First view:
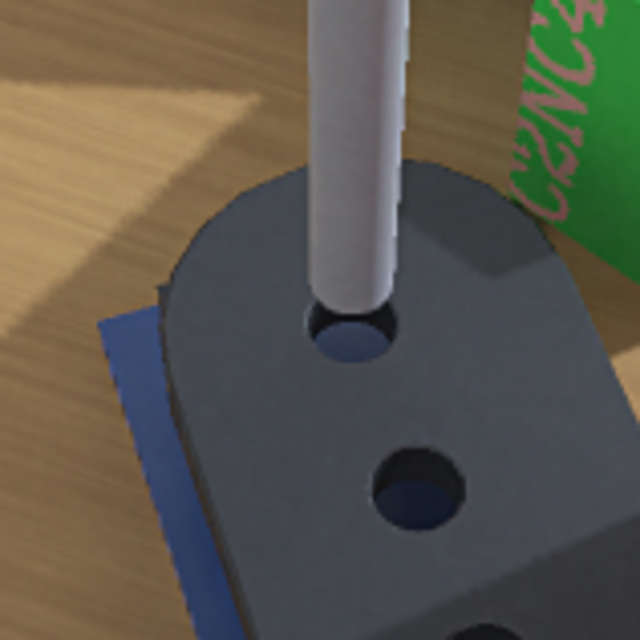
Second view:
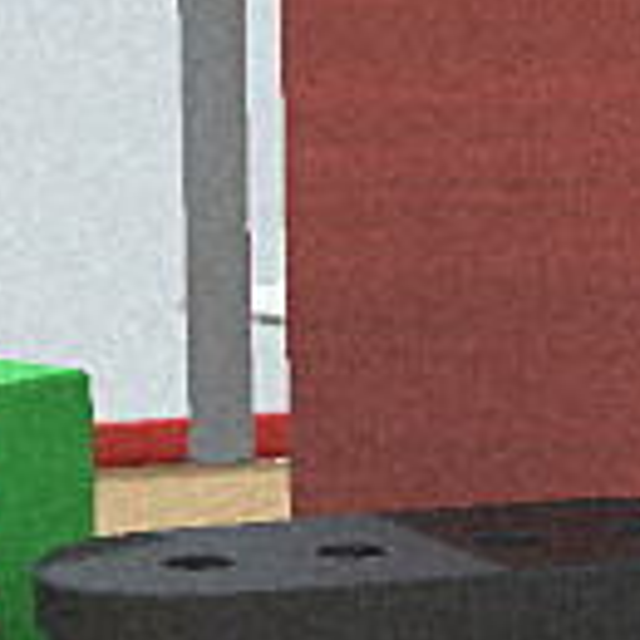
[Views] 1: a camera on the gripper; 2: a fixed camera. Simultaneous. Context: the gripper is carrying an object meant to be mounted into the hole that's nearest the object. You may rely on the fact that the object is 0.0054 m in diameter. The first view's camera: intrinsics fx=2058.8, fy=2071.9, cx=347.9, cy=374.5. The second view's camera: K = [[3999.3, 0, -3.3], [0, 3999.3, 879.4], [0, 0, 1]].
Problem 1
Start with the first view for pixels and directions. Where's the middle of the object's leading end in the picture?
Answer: [351, 281]
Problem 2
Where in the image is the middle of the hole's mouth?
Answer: [352, 322]
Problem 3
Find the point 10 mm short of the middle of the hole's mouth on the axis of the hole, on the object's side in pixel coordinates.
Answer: [354, 242]
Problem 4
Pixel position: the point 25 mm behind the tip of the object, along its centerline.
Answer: [358, 34]
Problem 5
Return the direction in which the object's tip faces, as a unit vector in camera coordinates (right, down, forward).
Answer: [-0.01, 0.50, 0.87]
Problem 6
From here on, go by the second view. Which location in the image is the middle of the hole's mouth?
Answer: [199, 562]
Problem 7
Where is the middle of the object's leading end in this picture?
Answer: [222, 461]
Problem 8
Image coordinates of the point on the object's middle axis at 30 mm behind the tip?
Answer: [213, 95]
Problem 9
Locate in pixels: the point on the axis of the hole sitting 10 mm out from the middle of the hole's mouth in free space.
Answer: [196, 444]
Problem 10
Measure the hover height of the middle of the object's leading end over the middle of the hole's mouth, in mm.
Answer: 9 mm
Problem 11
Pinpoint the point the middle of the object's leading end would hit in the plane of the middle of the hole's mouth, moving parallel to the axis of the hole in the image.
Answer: [224, 562]
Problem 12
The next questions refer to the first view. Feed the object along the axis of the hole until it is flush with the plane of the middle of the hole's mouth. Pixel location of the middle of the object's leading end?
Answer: [350, 348]
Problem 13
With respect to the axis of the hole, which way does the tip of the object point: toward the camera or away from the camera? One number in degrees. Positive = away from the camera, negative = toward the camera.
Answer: 0
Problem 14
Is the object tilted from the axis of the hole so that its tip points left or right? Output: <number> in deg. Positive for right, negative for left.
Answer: 0
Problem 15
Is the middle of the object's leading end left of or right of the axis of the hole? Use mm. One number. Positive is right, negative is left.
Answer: 0
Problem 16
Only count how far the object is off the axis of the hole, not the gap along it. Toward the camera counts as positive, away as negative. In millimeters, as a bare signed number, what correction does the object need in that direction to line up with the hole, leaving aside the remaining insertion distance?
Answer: -2
